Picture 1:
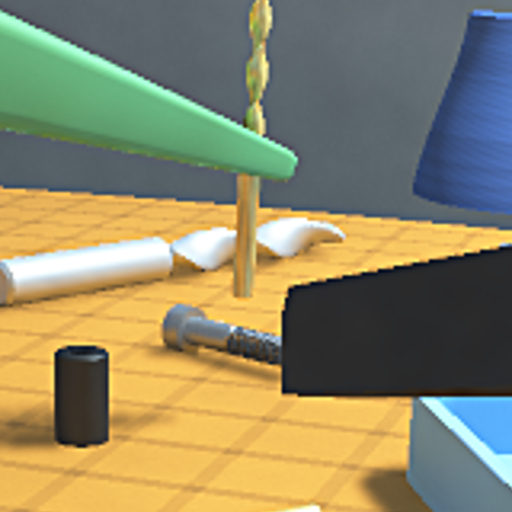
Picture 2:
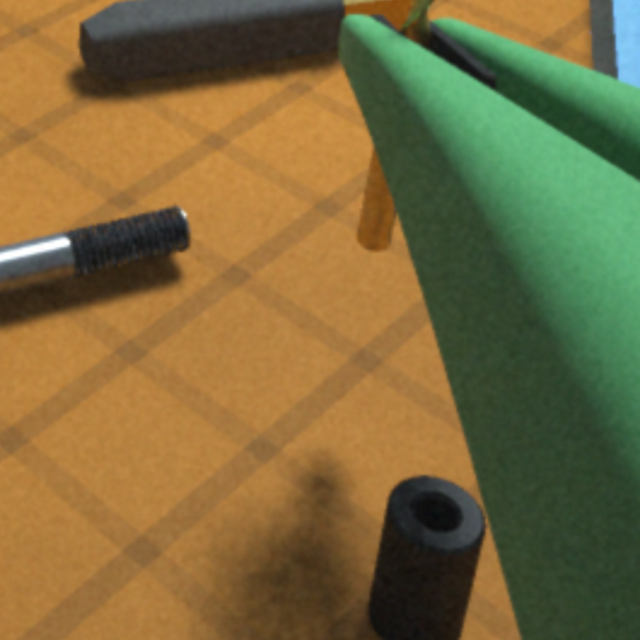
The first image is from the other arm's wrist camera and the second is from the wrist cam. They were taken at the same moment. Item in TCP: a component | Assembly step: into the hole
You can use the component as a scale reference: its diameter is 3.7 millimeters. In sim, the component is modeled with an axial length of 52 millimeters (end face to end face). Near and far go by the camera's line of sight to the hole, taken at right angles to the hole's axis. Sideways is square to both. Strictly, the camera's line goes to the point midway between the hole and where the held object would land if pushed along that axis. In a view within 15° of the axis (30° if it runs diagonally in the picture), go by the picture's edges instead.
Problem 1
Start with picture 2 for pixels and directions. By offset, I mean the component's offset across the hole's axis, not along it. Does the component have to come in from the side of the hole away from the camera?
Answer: Yes
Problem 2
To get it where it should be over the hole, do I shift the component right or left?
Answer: right
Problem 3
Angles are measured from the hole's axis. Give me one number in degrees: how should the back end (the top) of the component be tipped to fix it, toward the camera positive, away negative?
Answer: +1.5°
